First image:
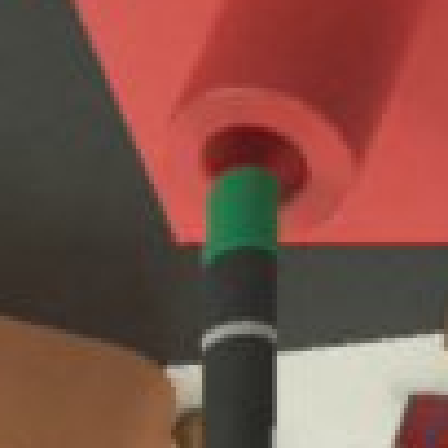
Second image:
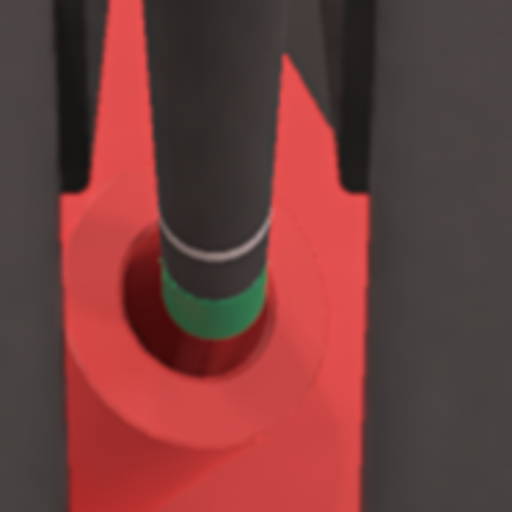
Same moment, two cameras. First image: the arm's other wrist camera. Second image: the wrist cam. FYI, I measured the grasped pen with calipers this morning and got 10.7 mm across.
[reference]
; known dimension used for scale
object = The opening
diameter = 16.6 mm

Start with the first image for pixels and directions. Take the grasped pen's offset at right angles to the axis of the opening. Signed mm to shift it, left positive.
-1 mm

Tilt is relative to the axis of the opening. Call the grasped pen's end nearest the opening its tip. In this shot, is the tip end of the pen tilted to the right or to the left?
It's tilted to the left.
